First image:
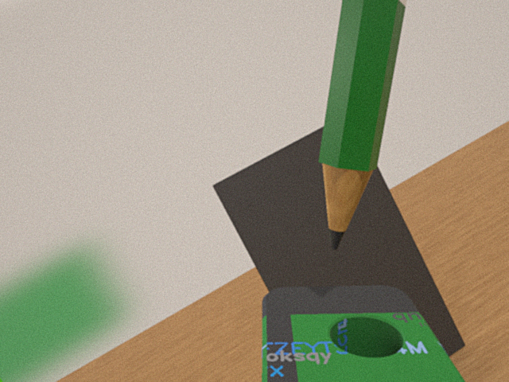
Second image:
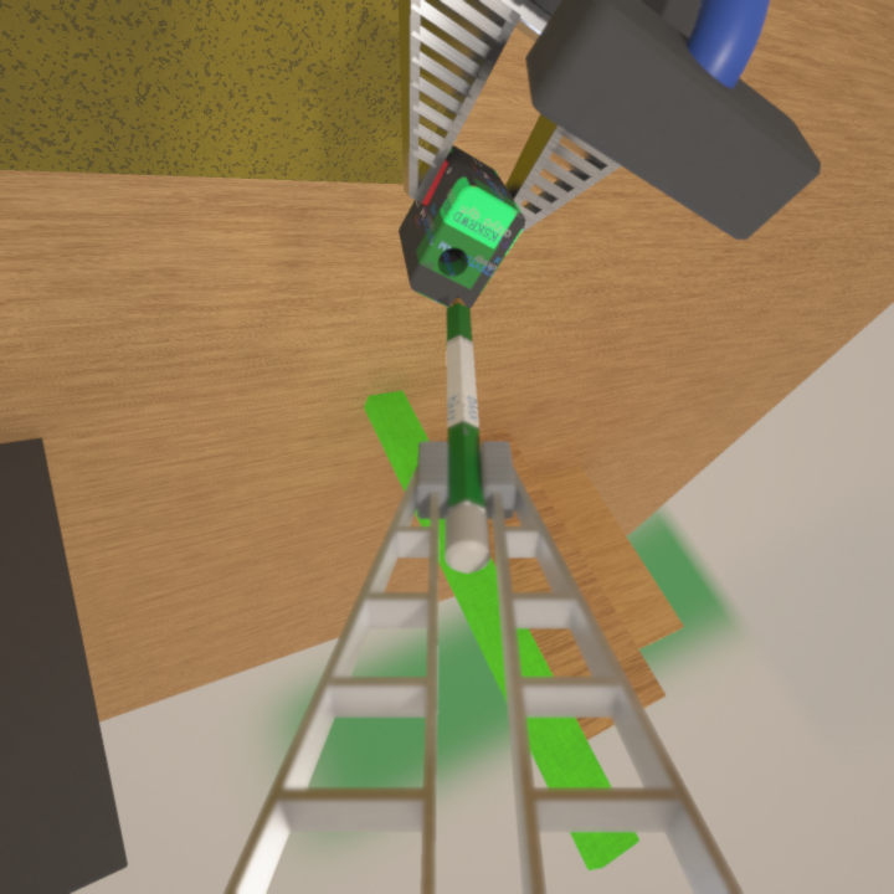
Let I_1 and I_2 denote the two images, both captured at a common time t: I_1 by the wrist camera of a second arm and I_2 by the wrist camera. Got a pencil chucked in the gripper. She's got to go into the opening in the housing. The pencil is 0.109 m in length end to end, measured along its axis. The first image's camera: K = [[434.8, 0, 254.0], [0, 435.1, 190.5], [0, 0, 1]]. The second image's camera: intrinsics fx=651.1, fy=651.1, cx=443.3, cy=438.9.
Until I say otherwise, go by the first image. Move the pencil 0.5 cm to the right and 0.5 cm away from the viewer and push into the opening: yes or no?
No. That move goes the wrong way. Swing the pencil's back end 7.6 degrees to the left and 3.2 degrees toward the viewer, pivoting on its leading end. Move the pencil 0.5 cm to the right and 0.5 cm toward the viewer. Then guide it straight in.
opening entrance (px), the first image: (366, 334)
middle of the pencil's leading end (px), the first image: (334, 248)
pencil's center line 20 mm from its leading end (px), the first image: (357, 106)
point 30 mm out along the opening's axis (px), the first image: (374, 107)
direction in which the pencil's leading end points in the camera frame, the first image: [-0.11, 0.97, 0.23]
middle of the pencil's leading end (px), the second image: (457, 297)
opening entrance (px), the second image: (453, 262)
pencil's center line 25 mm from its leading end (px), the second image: (459, 335)
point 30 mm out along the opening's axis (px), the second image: (468, 308)
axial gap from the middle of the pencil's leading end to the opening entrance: 1.0 cm
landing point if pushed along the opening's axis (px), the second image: (452, 282)
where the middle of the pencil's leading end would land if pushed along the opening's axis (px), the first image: (333, 311)
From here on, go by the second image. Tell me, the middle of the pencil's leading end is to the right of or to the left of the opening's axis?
left
